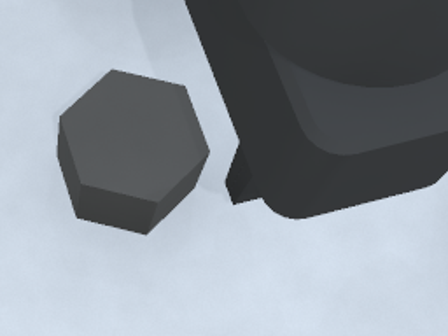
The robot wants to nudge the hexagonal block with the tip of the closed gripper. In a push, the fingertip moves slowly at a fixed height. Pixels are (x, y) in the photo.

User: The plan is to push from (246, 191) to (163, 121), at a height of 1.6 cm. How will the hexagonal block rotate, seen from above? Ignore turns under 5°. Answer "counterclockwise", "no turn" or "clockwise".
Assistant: counterclockwise
